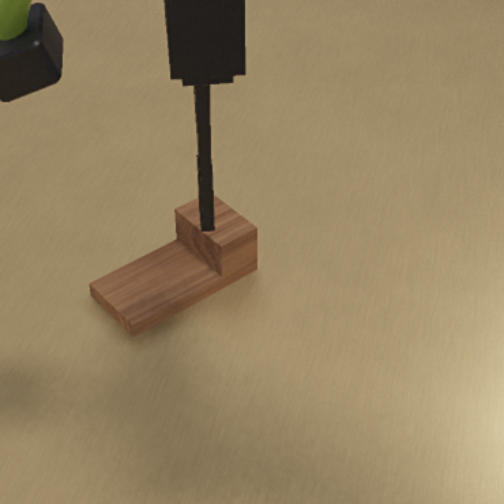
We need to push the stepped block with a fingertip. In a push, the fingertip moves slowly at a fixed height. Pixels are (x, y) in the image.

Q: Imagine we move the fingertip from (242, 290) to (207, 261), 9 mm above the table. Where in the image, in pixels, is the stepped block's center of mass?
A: (192, 258)

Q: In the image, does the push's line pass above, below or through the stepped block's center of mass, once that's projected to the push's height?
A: Above it

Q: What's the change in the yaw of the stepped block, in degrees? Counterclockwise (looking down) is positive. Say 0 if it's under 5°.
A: 21
